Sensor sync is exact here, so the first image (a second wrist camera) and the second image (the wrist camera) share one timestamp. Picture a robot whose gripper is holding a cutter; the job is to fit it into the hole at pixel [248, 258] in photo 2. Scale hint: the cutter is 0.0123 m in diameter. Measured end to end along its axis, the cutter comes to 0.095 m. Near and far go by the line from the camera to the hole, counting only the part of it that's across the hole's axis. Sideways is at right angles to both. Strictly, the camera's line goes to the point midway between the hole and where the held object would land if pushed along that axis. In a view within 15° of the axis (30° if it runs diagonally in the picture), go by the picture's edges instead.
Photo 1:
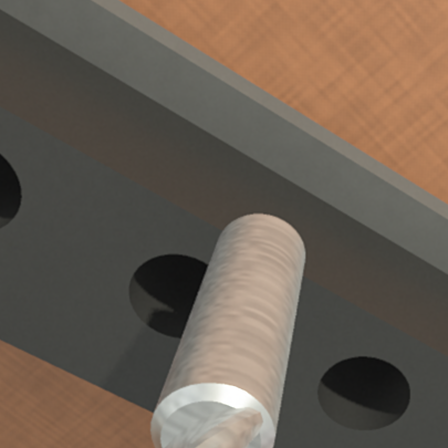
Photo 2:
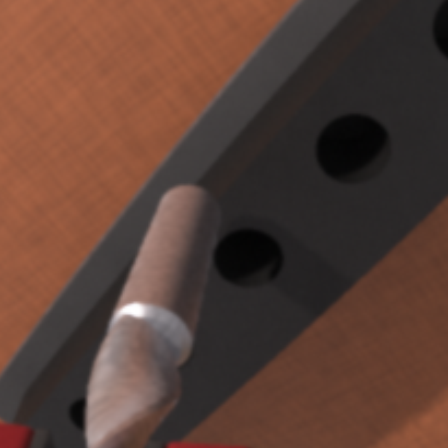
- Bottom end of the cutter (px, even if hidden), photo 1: [262, 249]
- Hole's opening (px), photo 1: [179, 297]
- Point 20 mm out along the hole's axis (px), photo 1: [145, 375]
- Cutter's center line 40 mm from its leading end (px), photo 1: [215, 425]
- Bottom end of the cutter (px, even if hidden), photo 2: [190, 210]
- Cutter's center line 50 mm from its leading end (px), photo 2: [137, 378]
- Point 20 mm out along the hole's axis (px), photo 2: [245, 315]
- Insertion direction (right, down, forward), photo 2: [-0.03, -0.48, 0.88]
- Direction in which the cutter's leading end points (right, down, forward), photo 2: [0.00, -0.45, 0.89]
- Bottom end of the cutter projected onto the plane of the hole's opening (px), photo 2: [194, 194]
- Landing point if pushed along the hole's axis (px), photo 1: [269, 226]
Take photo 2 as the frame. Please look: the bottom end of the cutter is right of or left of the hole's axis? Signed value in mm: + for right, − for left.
-13
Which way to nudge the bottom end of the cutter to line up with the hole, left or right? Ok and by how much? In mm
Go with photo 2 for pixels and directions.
Right, 13 mm
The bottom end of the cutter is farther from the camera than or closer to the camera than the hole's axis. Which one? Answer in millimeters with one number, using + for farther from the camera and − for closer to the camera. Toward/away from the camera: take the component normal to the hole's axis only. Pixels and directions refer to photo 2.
-14
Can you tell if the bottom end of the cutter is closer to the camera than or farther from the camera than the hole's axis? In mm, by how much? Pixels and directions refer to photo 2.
Closer, 14 mm
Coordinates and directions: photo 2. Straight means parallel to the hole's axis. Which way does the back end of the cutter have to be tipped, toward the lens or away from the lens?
Away from the lens
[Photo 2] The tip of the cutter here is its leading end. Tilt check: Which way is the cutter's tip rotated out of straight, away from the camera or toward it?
The tip is rotated 2° away from the camera.
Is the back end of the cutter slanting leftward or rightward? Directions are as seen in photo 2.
It slants leftward.
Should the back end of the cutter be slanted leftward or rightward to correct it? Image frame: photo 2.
It should be slanted rightward.
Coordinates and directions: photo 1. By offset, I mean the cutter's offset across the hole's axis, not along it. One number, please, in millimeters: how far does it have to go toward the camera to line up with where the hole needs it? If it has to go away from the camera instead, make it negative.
-17 mm
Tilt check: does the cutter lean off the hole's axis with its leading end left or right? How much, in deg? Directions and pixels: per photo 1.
Left, 1 degree
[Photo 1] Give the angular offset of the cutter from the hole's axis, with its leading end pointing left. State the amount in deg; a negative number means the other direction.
1
